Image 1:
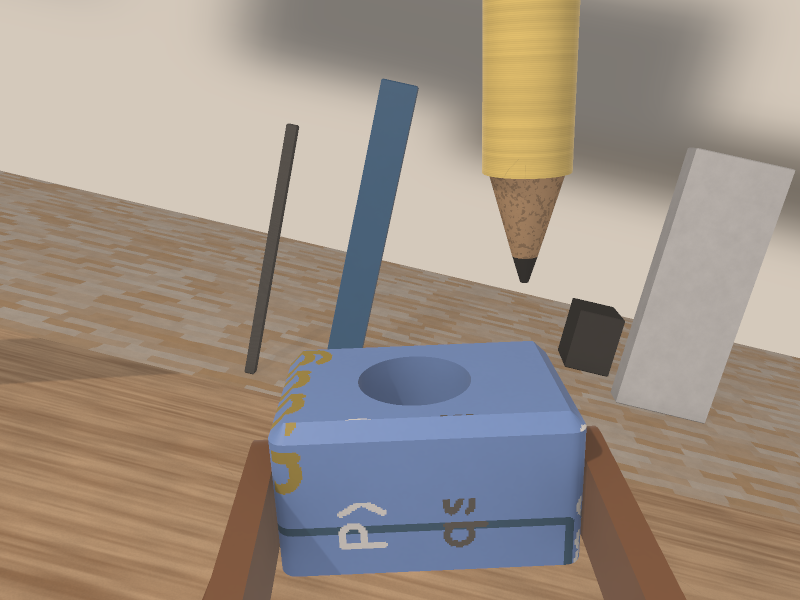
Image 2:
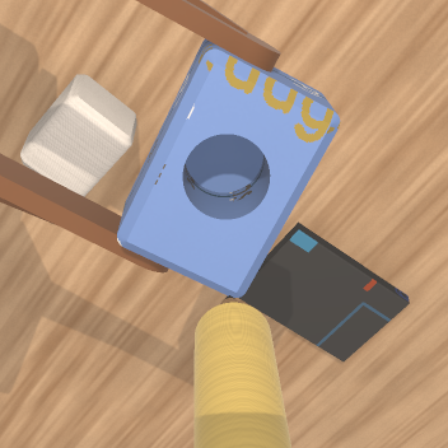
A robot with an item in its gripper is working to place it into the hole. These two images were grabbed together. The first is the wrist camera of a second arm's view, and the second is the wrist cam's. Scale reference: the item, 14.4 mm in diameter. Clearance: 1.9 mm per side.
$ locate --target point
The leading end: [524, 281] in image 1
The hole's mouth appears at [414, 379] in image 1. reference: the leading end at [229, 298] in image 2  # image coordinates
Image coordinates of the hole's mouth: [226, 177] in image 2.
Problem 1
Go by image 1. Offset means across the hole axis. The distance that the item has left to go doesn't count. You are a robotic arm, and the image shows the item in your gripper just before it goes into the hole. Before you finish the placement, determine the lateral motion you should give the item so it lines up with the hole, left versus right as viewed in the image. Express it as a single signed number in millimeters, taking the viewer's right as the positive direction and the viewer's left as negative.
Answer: -18.1 mm

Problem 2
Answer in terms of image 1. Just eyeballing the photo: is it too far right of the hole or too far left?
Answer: It's too far right.

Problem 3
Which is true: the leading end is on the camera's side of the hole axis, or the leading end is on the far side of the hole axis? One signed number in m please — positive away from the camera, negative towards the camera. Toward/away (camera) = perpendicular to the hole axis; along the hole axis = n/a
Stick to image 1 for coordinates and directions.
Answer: 0.0126
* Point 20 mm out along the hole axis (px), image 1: [410, 259]
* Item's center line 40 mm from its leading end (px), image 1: [530, 28]
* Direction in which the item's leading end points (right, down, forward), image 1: [0.04, 0.95, 0.32]
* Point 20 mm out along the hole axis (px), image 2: [229, 206]
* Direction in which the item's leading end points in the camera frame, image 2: [-0.04, -0.43, 0.90]
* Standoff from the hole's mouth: 0.0124 m
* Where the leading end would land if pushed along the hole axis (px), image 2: [227, 276]
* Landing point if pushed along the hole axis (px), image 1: [522, 349]

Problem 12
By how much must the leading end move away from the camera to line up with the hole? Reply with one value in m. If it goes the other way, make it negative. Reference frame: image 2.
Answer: -0.0220

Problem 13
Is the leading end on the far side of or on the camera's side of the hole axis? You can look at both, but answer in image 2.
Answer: Far side
